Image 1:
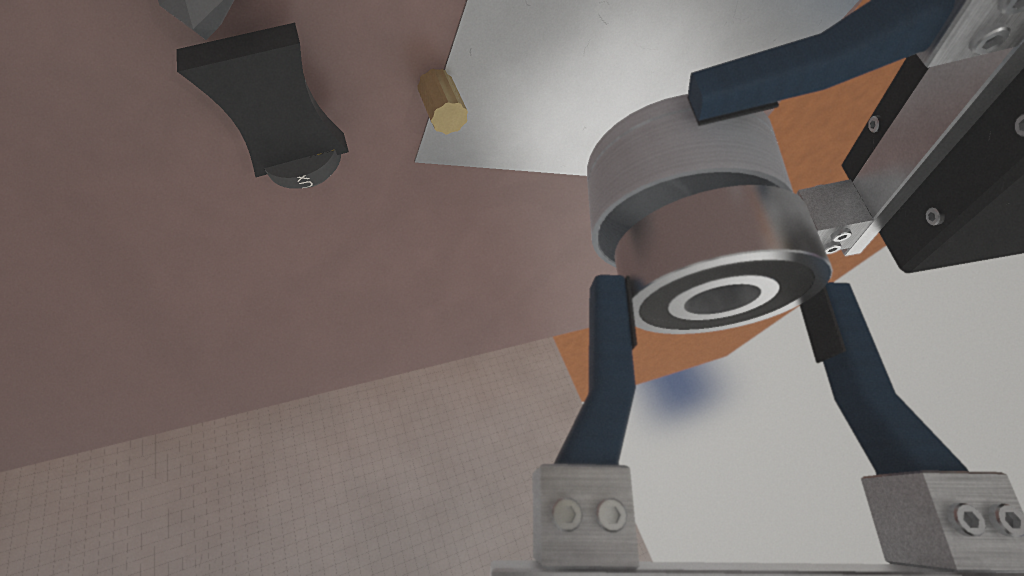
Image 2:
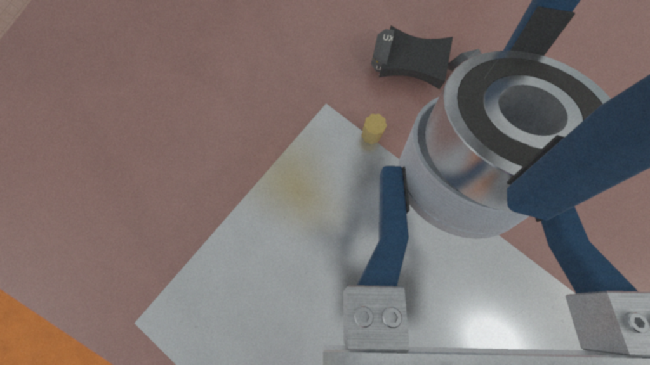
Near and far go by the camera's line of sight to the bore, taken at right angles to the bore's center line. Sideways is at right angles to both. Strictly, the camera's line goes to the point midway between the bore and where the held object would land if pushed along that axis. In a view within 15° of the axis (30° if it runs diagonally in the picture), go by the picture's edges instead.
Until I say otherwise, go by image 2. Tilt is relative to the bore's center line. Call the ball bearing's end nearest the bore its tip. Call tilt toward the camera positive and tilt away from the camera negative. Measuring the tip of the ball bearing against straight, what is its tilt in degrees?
-3°
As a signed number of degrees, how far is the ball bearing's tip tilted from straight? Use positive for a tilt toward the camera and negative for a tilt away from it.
-3°
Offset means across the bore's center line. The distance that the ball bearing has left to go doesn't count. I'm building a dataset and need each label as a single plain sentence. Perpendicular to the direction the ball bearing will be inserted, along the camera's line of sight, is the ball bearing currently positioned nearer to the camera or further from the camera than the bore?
It is positioned nearer to the camera.
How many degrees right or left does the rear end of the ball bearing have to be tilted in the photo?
2° left.
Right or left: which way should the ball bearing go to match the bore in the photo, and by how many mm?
Left, 2.8 mm
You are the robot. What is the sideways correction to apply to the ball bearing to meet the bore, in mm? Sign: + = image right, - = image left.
-2.8 mm
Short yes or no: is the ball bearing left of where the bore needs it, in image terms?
No
